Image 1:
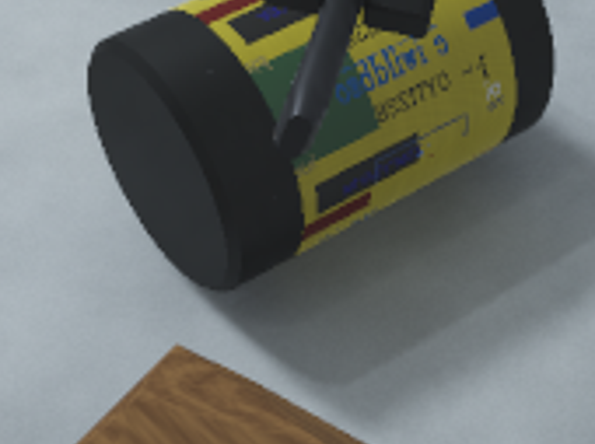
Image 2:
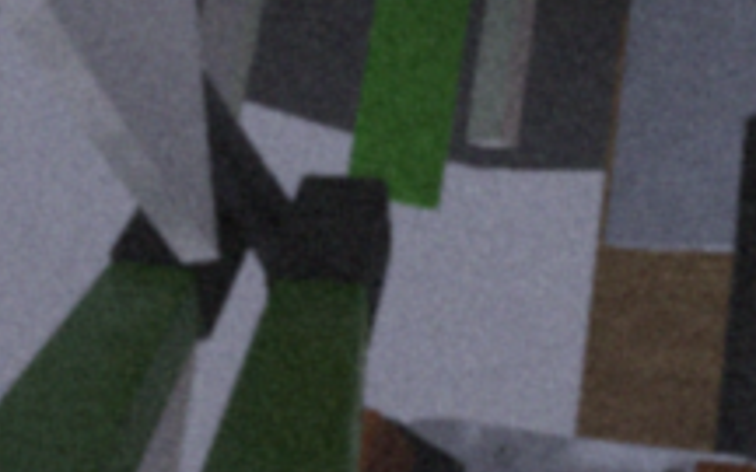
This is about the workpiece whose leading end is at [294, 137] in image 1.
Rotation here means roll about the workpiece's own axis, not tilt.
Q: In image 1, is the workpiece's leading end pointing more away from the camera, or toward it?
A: Toward

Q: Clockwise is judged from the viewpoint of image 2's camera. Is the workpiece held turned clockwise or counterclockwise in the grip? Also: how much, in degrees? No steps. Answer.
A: Counterclockwise, 13°
